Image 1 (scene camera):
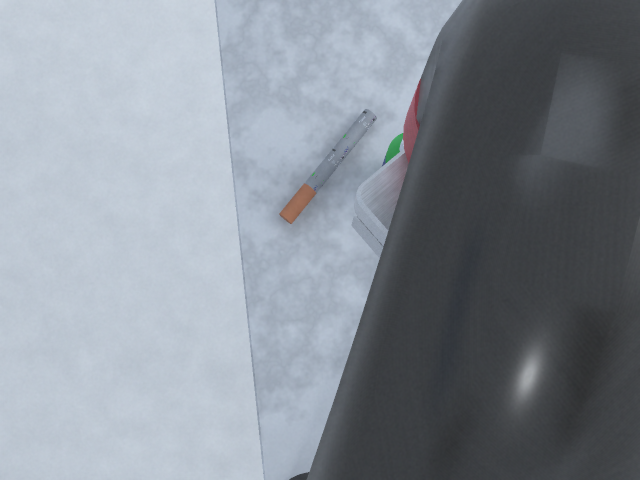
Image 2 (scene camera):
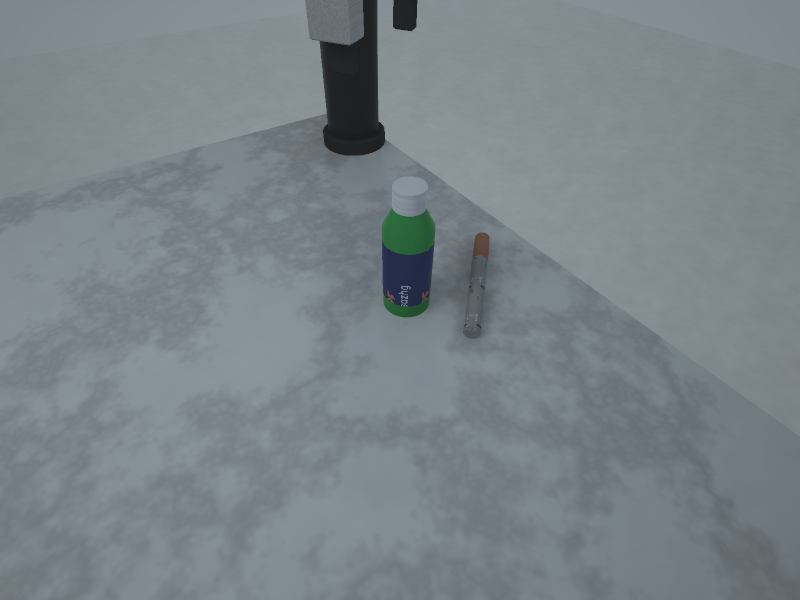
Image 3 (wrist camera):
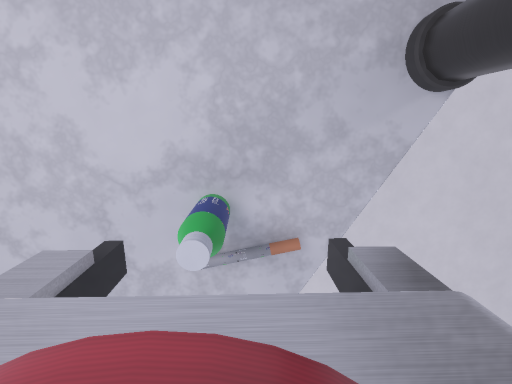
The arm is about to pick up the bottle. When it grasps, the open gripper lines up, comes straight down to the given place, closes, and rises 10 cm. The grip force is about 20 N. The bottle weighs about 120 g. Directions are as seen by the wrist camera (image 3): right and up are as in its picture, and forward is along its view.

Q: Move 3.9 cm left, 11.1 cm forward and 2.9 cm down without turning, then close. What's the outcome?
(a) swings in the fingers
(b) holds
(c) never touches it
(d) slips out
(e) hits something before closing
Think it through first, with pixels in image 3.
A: Open fingertips: (145, 256) and (251, 255)
Their height above the table: 10.7 cm
Way in: clear.
The fingers overlap it by 2.1 cm from their tips.
Width at the pads: 2.7 cm
Once gripped, the pads press on it about 10° from head-on.
Weight: about 120 g
Center of mass: (206, 225), 0.9 cm horizontally from the middle of where it's gripped
The pads can hold that.
Answer: b

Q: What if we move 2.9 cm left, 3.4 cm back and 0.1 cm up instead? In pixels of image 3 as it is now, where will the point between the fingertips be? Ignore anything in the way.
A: (134, 275)

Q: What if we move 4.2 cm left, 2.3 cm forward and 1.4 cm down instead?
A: (160, 268)

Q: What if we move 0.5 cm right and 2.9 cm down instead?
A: (237, 314)

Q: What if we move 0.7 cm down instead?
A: (228, 268)

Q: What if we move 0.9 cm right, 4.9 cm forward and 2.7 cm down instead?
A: (248, 276)

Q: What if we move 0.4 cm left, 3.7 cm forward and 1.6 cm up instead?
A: (228, 215)

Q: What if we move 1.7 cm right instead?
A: (263, 254)

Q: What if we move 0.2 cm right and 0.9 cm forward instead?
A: (233, 250)
